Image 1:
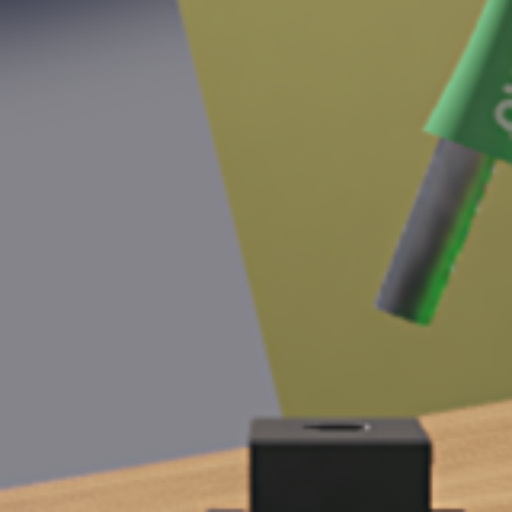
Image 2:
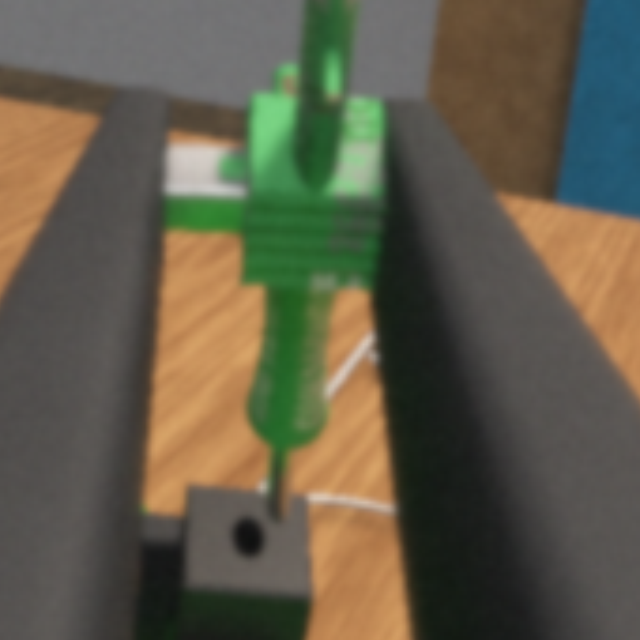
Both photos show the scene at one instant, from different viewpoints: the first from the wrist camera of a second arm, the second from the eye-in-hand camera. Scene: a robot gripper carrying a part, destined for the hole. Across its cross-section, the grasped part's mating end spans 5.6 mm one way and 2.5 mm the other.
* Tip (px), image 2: x=277, y=499
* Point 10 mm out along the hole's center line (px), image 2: x=260, y=459
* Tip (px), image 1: x=401, y=317
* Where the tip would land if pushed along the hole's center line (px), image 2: x=264, y=576
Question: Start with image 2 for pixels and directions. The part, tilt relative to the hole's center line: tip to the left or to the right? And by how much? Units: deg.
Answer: Right, 2°
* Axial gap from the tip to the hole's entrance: 9.8 mm
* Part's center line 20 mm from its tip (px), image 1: x=488, y=101
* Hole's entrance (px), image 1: x=337, y=427
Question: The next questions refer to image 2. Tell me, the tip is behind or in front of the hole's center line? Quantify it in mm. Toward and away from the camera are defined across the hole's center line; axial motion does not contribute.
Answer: In front, 5.5 mm
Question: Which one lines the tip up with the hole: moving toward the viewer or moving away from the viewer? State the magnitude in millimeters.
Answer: Away, 5.5 mm
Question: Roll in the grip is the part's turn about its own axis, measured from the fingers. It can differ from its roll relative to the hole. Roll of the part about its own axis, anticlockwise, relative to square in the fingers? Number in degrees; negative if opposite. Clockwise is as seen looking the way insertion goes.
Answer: 0
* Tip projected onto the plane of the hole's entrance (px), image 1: x=399, y=424
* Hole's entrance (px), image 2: x=248, y=536
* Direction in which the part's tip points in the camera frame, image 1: [-0.35, 0.89, 0.28]
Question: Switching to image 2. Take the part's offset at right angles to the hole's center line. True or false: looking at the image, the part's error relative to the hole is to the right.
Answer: True
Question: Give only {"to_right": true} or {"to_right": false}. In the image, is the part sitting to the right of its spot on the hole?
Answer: {"to_right": true}
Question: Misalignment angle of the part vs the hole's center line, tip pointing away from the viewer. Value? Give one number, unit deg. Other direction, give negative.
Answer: 21
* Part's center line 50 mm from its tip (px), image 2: x=314, y=162
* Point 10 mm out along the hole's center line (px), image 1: x=338, y=316
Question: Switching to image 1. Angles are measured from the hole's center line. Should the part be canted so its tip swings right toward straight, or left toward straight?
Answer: Right
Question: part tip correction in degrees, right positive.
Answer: 21
